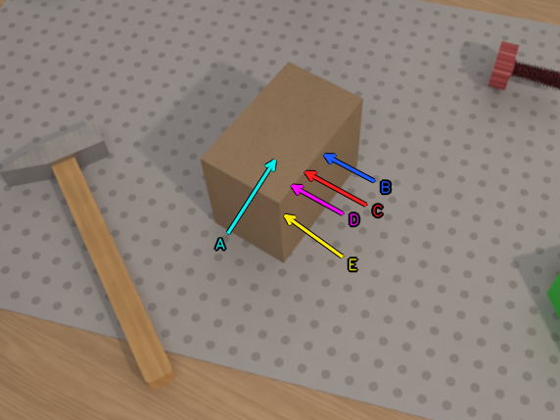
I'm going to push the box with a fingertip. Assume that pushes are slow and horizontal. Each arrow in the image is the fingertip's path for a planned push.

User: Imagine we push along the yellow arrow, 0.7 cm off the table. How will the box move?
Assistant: It slides, and turns clockwise by about 15° (seen from above).
